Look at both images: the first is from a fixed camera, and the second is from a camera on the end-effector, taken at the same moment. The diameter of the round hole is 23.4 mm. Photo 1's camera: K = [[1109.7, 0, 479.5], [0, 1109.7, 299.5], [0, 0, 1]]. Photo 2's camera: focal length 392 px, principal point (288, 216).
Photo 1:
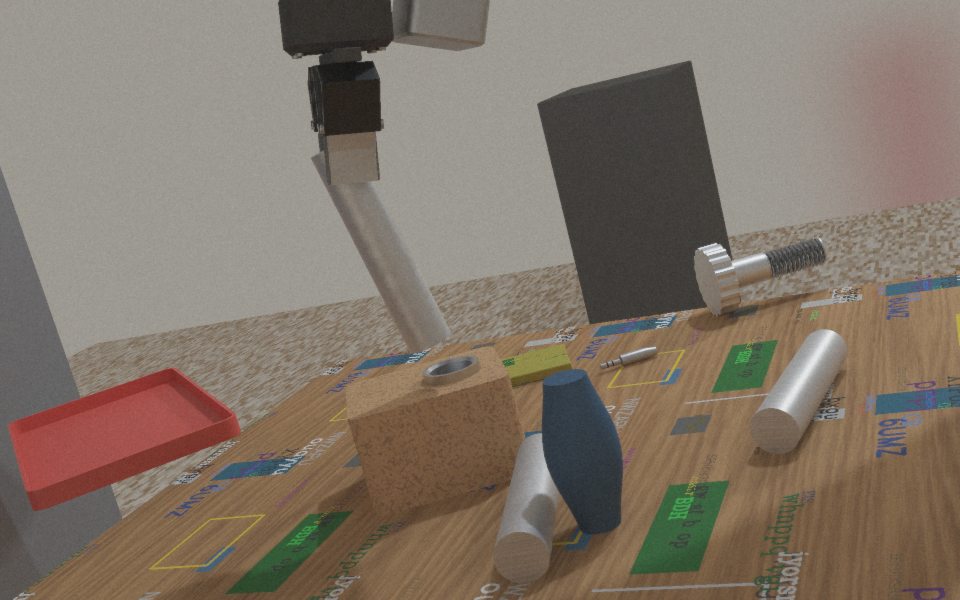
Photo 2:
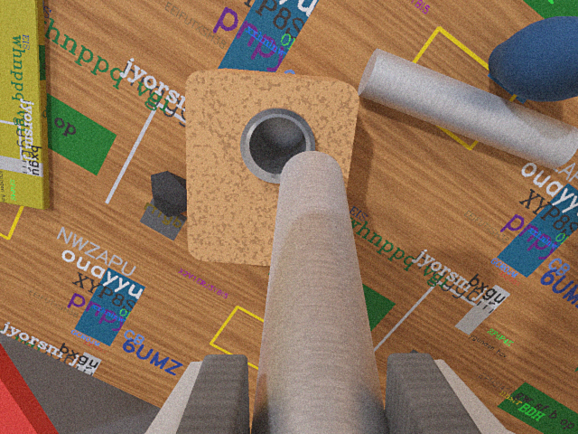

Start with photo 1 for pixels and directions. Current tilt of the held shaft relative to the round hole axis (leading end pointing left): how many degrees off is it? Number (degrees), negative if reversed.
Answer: -11
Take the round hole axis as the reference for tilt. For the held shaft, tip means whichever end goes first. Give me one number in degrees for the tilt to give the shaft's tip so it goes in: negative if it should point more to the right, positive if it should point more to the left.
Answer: +11°
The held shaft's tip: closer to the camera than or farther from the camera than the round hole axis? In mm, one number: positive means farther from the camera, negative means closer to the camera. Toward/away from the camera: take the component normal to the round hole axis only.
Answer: -14.1
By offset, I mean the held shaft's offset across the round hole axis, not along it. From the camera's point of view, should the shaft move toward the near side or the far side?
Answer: Toward the far side.
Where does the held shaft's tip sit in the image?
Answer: (430, 342)
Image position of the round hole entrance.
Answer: (450, 366)
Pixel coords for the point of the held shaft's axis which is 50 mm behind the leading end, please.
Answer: (385, 254)
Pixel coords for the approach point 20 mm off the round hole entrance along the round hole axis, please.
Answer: (440, 329)
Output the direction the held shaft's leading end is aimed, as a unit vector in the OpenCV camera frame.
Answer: [0.43, 0.88, 0.22]
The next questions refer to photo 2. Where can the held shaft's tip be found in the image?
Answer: (311, 179)
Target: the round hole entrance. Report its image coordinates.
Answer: (277, 147)
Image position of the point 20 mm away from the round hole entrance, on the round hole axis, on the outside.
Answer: (275, 158)
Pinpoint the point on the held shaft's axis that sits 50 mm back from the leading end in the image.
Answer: (314, 268)
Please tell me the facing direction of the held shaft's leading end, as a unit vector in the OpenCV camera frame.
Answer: [0.04, -0.54, 0.84]
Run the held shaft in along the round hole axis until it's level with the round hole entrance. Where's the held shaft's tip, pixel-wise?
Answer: (309, 167)
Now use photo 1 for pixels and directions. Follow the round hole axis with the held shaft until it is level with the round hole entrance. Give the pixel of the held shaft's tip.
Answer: (439, 376)
